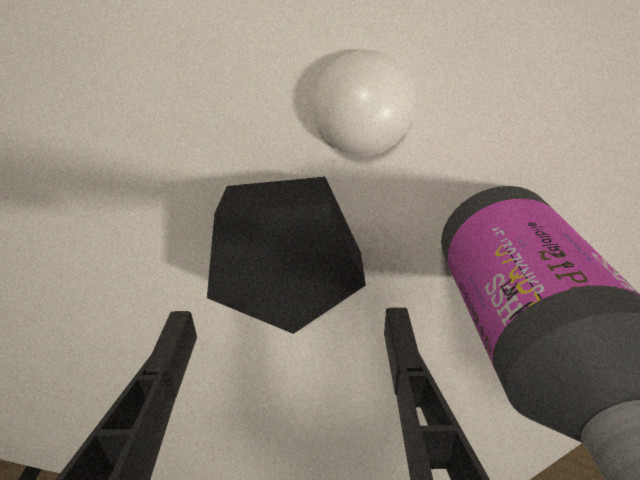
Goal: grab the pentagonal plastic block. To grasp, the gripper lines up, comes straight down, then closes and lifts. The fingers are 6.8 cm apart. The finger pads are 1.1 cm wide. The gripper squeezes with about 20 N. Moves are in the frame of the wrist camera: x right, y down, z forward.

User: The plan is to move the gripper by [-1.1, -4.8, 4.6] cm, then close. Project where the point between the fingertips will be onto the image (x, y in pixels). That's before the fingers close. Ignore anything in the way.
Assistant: [272, 200]

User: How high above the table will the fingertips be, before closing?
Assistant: 2.2 cm

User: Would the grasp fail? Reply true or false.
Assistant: false

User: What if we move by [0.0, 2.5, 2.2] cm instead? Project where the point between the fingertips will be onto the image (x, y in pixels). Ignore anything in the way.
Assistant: [293, 373]

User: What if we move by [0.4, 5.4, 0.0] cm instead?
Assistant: [301, 473]

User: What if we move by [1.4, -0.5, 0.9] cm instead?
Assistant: [328, 306]

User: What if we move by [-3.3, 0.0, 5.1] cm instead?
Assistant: [229, 301]

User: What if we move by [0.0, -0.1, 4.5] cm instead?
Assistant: [296, 301]

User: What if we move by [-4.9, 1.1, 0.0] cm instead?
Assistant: [152, 354]

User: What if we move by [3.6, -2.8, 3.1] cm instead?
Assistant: [378, 243]

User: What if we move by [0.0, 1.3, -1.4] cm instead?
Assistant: [286, 371]
